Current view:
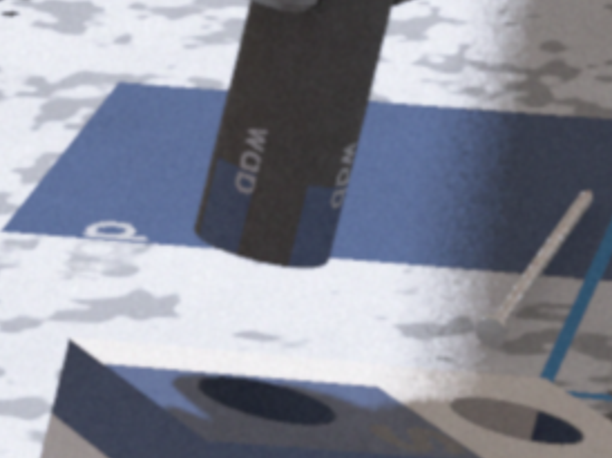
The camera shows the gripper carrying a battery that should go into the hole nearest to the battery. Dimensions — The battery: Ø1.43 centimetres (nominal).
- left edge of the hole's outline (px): x=197, y=383

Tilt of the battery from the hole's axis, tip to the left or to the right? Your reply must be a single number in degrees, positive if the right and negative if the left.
0
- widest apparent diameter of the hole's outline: 143 px
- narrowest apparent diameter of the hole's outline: 36 px
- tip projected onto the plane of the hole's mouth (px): x=226, y=386
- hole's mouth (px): x=266, y=400
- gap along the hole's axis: 14.8 mm
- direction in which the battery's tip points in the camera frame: [-0.24, 0.97, 0.10]
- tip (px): x=260, y=248

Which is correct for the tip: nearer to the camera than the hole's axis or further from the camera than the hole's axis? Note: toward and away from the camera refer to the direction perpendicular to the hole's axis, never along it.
further
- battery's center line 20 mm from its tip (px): x=306, y=61
